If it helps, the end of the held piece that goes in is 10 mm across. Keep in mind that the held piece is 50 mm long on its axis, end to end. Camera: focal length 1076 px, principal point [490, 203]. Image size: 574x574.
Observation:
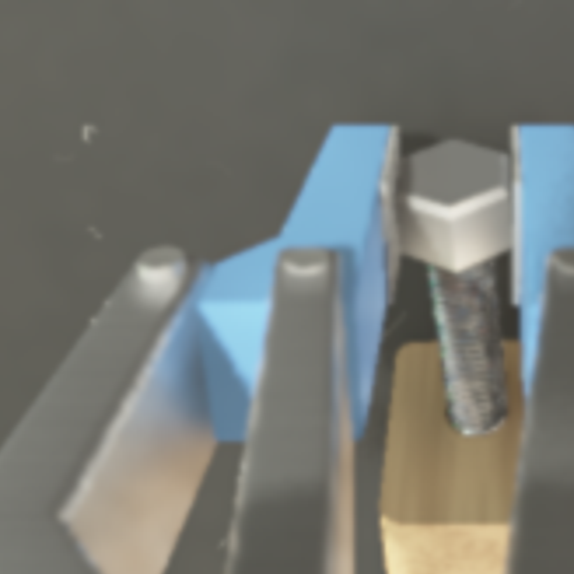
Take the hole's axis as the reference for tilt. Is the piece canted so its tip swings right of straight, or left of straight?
Right
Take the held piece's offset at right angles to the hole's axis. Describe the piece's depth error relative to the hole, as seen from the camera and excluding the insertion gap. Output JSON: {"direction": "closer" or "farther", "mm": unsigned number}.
{"direction": "closer", "mm": 2}
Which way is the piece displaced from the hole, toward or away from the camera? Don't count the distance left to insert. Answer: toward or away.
toward
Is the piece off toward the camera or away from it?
toward
